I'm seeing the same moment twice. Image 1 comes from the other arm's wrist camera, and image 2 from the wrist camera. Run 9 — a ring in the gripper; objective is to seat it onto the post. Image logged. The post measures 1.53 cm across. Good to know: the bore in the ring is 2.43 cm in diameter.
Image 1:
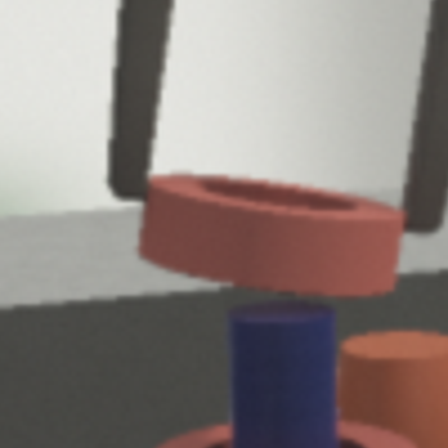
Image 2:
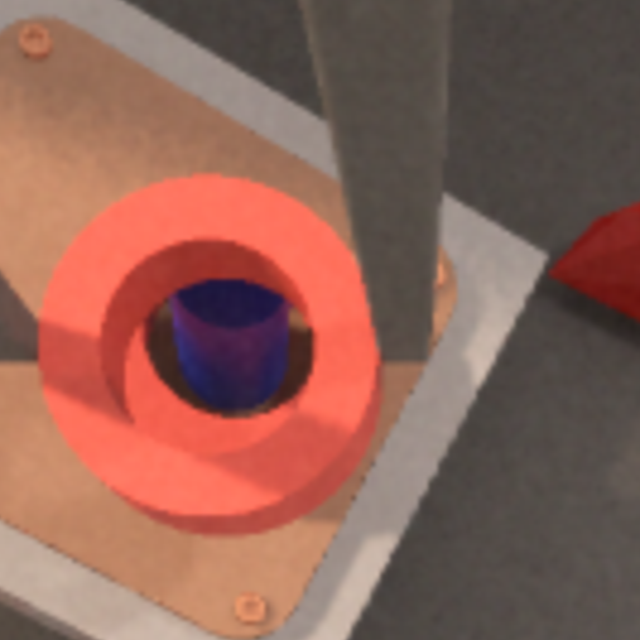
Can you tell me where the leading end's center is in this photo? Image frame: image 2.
[225, 379]
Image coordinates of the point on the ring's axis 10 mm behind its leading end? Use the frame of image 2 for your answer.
[209, 349]
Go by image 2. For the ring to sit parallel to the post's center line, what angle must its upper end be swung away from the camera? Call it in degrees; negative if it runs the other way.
0.1
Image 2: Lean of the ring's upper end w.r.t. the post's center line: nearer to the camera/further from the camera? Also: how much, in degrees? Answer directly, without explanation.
nearer, 0.1 deg
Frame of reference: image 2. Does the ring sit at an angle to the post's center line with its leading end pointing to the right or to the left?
right
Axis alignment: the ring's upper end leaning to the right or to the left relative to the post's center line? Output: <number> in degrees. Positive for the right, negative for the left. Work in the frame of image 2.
-9.3
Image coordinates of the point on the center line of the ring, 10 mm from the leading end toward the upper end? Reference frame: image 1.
[275, 202]
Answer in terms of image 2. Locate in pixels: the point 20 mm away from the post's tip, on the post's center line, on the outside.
[226, 189]
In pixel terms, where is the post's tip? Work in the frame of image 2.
[229, 266]
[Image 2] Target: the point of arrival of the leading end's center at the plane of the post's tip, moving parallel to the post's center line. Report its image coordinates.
[225, 387]
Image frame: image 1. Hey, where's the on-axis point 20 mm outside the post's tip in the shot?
[277, 170]
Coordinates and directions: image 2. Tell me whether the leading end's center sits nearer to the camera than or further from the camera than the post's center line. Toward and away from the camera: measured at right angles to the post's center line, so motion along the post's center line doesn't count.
nearer
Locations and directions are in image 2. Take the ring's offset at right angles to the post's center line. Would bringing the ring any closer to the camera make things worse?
Yes
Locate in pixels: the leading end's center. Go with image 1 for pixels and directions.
[265, 269]
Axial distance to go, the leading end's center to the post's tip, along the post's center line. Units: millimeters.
3.2 mm
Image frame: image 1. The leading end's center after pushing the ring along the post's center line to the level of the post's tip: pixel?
[266, 291]
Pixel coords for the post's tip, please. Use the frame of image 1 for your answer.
[280, 311]
